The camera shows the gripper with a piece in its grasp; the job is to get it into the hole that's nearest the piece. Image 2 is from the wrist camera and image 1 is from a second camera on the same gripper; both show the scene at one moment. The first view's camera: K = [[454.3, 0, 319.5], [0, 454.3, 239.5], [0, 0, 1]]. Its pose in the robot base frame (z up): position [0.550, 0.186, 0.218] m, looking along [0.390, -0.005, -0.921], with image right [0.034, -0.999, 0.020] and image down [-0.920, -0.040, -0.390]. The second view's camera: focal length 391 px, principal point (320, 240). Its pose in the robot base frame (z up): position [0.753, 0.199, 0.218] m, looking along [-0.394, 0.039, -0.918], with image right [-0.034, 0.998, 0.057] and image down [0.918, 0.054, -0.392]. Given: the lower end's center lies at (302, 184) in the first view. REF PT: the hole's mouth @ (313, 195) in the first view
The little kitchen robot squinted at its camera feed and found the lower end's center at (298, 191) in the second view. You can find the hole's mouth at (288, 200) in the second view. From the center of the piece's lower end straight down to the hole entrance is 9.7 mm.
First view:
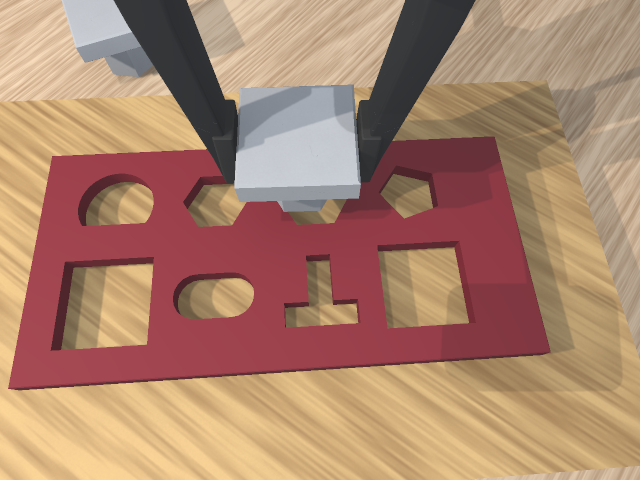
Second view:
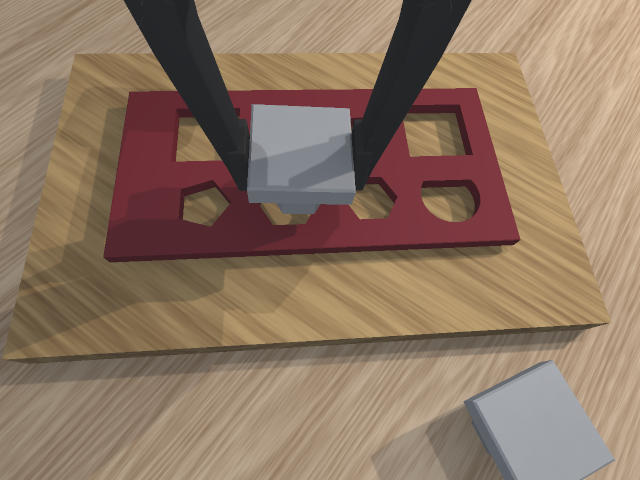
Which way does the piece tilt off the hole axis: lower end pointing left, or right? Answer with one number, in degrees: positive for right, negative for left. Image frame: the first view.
+2
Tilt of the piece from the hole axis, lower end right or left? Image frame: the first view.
Right
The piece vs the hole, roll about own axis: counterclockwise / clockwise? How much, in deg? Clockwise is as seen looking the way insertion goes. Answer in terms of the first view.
Clockwise, 2°
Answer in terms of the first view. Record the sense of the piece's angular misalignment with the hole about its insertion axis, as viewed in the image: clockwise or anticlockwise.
clockwise
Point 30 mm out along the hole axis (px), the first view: (314, 159)
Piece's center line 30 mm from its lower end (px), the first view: (298, 145)
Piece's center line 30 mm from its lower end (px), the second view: (300, 157)
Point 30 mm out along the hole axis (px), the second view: (287, 168)
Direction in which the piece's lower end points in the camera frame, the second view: [-0.09, 0.39, 0.91]
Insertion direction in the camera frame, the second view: [-0.06, 0.39, 0.92]
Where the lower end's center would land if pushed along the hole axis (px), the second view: (298, 200)
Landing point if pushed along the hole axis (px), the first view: (302, 195)
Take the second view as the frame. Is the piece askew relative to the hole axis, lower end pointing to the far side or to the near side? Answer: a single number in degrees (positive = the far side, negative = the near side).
0
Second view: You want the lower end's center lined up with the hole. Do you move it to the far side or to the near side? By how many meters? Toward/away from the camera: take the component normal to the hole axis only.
0.000 m
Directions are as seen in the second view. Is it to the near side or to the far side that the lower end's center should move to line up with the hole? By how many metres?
0.000 m
